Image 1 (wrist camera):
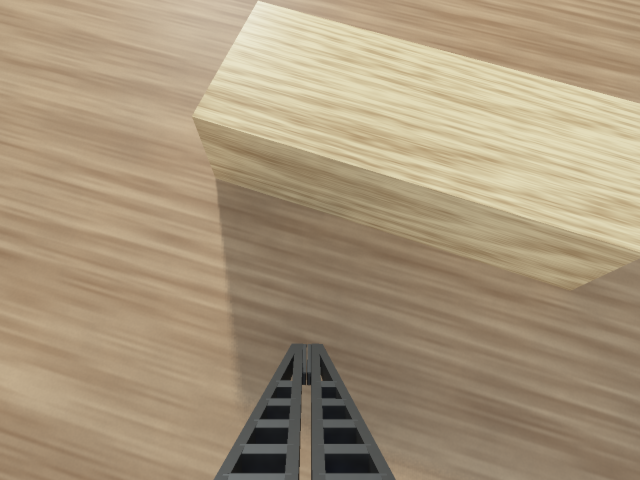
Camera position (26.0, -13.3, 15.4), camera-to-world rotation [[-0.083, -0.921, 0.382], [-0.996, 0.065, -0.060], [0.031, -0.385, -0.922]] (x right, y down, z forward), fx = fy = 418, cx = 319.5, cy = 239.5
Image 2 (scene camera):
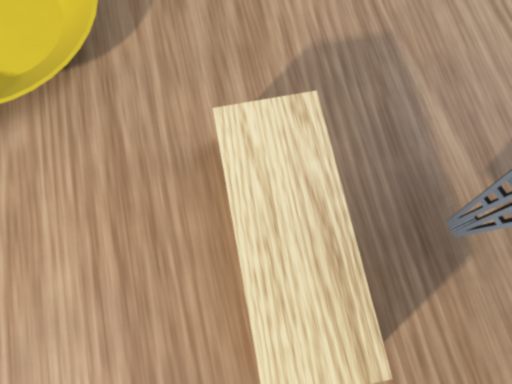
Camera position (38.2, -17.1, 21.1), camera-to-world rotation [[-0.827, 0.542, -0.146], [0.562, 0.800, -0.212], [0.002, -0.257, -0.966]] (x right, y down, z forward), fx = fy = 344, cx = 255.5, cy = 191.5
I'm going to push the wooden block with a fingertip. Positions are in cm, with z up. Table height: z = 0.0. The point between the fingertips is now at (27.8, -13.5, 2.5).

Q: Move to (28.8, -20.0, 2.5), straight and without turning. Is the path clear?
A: Yes

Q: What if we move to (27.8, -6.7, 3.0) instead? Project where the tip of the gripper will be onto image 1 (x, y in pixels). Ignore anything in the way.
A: (62, 366)
